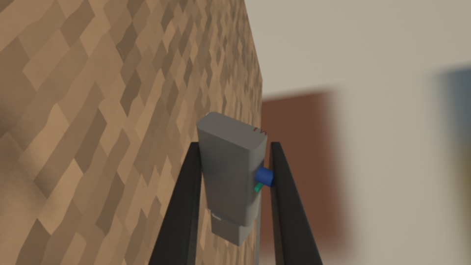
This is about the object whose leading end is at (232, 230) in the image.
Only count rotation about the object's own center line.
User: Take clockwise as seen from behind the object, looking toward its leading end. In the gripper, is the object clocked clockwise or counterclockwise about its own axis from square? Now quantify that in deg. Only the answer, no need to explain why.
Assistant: 32 degrees clockwise
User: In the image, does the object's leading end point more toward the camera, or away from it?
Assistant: Away
